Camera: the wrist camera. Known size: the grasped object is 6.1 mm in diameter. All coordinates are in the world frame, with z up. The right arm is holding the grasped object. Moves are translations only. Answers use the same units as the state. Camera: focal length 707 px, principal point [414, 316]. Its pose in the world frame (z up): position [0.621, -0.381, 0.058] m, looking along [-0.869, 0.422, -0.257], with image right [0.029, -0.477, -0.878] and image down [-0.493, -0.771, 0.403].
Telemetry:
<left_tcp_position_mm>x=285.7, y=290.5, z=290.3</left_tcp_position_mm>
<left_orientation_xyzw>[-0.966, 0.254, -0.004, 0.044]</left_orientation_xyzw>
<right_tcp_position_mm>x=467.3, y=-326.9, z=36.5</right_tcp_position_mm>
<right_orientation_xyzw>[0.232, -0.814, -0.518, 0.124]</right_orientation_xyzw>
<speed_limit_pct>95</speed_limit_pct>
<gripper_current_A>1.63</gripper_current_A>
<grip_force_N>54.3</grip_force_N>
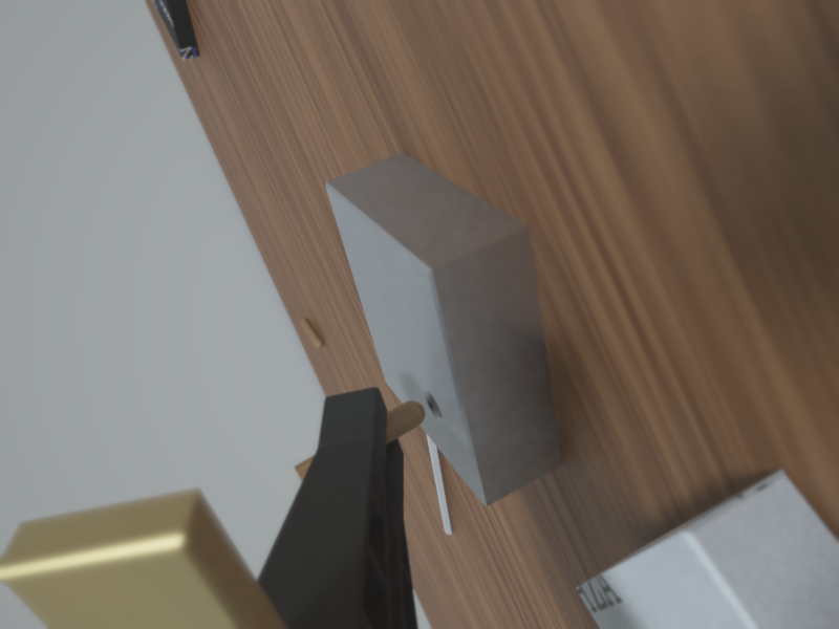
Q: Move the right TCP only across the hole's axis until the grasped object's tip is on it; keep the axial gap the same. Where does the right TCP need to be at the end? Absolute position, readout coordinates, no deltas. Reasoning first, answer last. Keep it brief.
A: Now at x=467.3, y=-326.9, z=36.5
Move by x=1.4, y=-1.3, z=0.0
x: 467.3 + 1.4 = 468.7
y: -326.9 - 1.3 = -328.2
z: 36.5 + 0.0 = 36.5
Final answer: x=468.7, y=-328.2, z=36.5
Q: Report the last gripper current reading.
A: 1.63 A
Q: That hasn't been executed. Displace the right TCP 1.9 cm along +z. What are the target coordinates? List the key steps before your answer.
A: Now at x=467.3, y=-326.9, z=36.5
Move by x=0.0, y=0.0, z=19.0
x: 467.3 + 0.0 = 467.3
y: -326.9 + 0.0 = -326.9
z: 36.5 + 19.0 = 55.5
Final answer: x=467.3, y=-326.9, z=55.5
